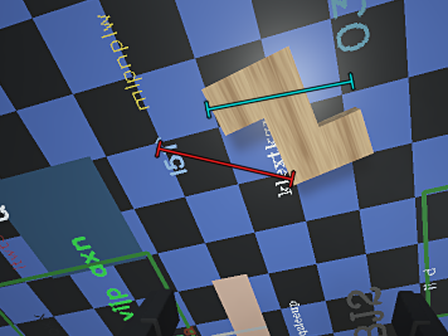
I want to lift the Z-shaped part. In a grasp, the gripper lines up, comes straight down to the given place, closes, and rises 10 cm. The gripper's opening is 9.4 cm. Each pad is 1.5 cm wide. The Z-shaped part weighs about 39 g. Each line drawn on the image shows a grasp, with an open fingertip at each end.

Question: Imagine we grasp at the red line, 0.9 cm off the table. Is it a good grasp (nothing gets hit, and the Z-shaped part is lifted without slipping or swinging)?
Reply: No
